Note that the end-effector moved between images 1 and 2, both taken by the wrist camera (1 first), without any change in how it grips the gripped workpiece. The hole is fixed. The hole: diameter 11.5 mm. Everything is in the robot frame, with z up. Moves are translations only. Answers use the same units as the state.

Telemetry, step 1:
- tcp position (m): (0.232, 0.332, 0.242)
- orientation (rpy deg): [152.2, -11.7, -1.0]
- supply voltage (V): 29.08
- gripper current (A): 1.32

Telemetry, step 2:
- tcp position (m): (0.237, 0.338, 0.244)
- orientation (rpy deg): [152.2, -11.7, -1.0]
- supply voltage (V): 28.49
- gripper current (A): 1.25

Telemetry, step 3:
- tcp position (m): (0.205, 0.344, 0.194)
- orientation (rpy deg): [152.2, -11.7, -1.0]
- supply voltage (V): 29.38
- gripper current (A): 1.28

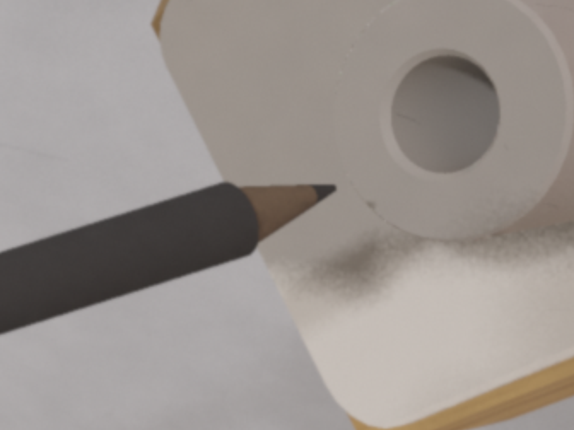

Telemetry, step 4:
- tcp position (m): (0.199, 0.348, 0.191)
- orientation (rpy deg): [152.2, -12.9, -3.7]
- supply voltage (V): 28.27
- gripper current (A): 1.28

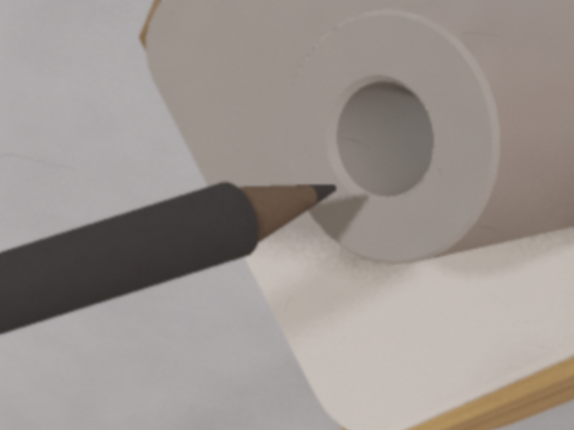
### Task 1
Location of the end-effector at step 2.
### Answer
(0.237, 0.338, 0.244)
